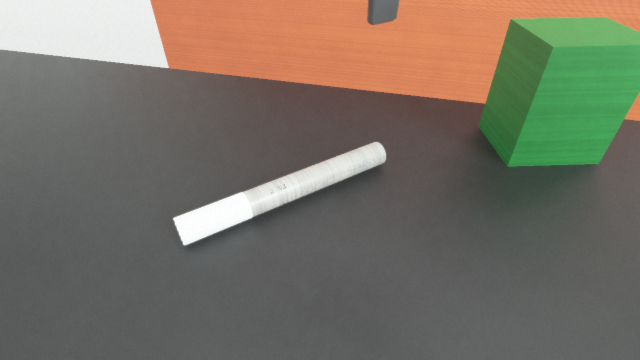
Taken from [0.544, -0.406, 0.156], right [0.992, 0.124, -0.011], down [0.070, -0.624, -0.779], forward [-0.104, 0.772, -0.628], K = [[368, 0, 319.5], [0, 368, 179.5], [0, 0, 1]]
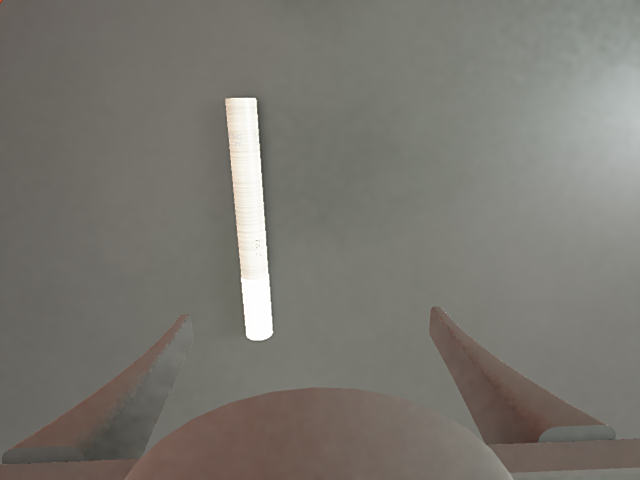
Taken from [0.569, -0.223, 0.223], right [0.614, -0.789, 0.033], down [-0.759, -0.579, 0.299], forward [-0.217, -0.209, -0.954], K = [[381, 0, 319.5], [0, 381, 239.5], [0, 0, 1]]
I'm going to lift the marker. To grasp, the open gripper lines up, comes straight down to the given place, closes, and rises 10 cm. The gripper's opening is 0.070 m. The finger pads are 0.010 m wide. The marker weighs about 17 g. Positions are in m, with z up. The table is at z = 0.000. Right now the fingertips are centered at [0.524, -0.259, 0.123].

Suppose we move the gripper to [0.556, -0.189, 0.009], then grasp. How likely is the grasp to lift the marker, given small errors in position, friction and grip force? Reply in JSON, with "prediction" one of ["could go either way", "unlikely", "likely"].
{"prediction": "could go either way"}
